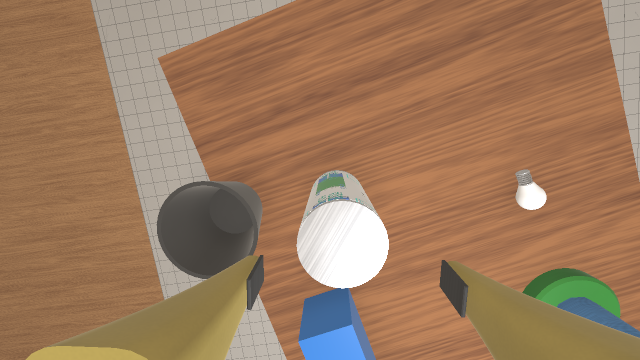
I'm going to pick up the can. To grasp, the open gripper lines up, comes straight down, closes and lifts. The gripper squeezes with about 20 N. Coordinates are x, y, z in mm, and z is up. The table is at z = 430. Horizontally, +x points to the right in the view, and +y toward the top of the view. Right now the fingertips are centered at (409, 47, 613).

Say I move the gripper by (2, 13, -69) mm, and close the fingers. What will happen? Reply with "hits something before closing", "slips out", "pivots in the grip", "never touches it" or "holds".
slips out

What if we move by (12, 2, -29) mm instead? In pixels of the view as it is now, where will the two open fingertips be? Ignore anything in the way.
(299, 238) and (443, 242)

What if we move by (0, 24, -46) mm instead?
(280, 189) and (412, 192)

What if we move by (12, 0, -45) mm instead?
(301, 231) and (432, 235)

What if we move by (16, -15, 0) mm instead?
(302, 302) and (476, 308)

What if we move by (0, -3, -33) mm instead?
(277, 244) and (416, 248)

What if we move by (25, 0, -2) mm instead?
(324, 266) and (500, 271)

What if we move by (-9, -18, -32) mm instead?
(260, 271) and (397, 275)

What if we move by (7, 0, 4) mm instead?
(279, 272) and (462, 277)
